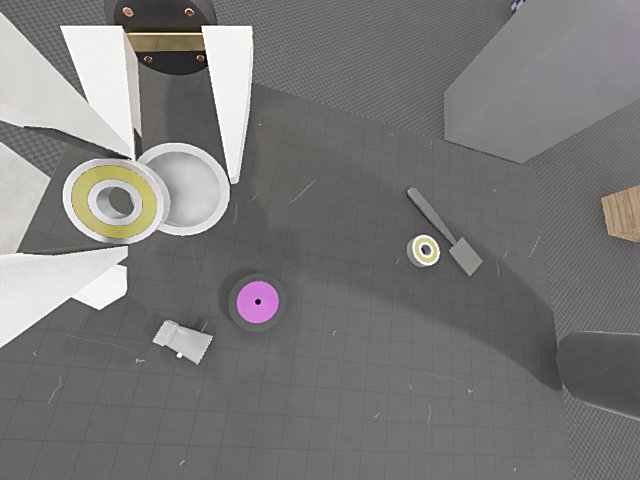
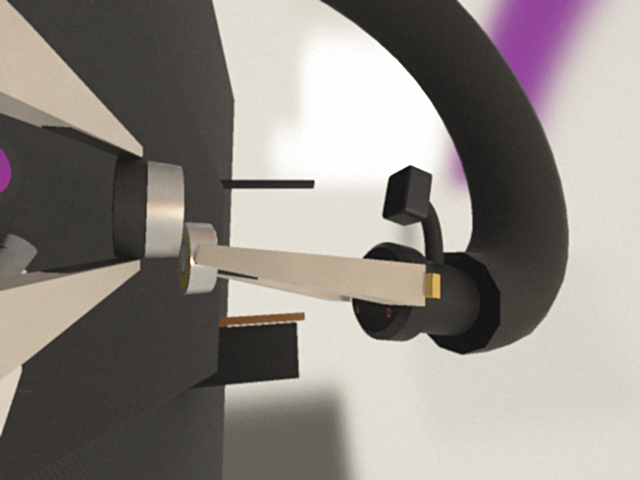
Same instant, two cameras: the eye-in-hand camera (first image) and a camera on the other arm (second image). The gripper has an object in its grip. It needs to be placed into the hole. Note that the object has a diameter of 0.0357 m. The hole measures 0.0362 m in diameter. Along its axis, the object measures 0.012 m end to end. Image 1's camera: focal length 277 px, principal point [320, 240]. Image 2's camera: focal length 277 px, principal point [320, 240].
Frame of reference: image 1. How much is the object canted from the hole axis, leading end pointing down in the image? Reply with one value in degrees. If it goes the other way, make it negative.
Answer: -4
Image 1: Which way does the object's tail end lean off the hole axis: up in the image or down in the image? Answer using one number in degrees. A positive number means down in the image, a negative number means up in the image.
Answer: 4
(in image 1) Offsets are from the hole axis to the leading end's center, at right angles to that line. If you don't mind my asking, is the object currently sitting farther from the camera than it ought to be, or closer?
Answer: farther
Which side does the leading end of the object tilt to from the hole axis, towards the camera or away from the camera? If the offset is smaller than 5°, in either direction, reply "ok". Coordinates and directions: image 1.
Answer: ok
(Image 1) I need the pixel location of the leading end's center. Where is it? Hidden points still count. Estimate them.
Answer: [126, 199]
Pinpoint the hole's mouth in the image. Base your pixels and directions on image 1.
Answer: [181, 190]
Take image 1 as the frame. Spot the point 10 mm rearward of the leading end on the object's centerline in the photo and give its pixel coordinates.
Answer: [117, 202]
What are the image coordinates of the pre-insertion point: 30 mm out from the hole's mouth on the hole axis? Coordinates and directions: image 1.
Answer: [164, 191]
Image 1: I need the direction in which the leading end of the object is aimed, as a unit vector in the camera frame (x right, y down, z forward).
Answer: [-0.28, -0.24, 0.93]
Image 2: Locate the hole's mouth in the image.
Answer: [178, 212]
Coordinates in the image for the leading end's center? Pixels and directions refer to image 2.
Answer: [183, 258]
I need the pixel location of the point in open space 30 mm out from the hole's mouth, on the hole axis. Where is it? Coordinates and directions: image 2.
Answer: [239, 216]
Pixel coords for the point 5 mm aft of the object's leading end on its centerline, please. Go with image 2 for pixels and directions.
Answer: [193, 257]
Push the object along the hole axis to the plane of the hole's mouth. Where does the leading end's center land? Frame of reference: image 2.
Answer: [176, 258]
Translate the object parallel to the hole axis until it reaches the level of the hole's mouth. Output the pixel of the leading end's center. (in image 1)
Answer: [129, 199]
